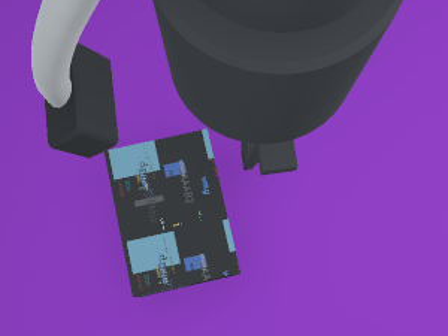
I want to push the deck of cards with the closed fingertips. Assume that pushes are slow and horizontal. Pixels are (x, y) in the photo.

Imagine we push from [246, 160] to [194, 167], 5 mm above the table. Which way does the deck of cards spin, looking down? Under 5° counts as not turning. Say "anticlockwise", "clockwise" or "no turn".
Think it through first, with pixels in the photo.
In the photo, it goes mostly left.
The center of mass is at [172, 213].
The push's line passes above the center of mass.
Pushing left, above the center of mass, turns it counterclockwise.
Answer: anticlockwise
